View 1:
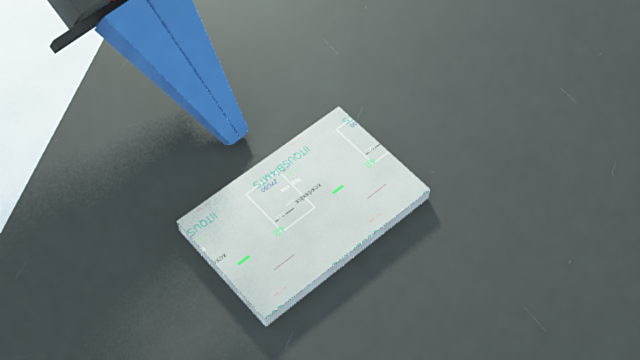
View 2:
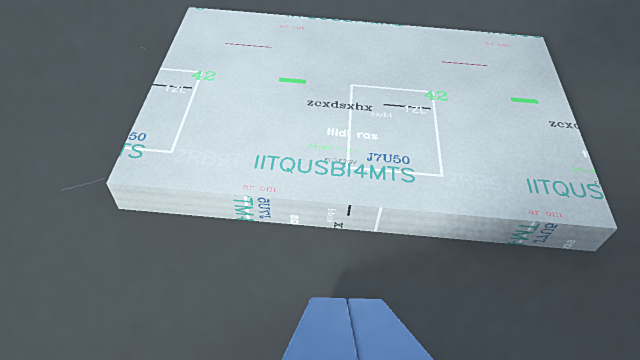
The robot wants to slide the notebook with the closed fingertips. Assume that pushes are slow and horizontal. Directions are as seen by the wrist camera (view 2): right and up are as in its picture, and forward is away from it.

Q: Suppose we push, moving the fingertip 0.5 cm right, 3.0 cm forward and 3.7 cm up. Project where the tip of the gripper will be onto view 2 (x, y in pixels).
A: (358, 155)

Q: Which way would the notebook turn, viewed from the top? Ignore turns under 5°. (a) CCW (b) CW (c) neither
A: c

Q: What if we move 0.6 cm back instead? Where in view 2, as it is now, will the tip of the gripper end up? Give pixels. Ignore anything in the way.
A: (346, 320)

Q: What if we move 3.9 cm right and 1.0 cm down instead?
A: (520, 358)
